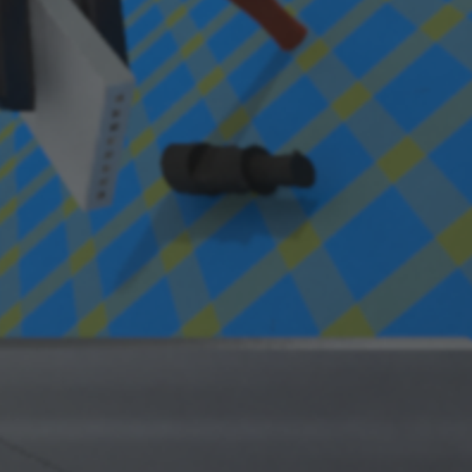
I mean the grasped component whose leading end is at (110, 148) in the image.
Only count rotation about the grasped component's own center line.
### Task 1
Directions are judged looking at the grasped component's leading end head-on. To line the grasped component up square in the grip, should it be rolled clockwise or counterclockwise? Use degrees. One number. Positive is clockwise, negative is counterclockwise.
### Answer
5
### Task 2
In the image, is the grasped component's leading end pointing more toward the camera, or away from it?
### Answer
toward
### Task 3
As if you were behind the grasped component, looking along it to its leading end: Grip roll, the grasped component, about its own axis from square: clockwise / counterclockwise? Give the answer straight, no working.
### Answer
clockwise
